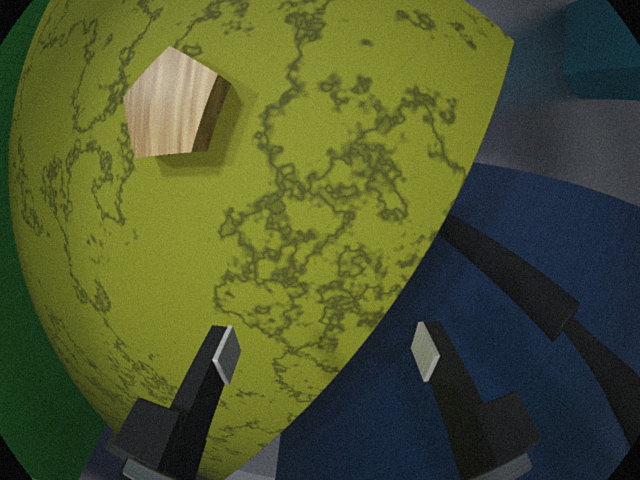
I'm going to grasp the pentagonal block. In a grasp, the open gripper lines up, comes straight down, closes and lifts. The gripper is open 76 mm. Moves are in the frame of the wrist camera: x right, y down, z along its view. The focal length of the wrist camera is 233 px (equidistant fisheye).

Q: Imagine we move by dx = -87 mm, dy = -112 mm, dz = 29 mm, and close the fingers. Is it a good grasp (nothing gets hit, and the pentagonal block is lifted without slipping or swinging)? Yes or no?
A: No

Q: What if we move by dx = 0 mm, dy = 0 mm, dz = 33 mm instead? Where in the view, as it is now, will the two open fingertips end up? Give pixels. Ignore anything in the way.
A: (256, 315) and (392, 313)

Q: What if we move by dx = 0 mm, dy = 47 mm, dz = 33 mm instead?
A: (263, 383) and (385, 382)

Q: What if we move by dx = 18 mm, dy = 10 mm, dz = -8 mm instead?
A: (277, 370) and (455, 356)
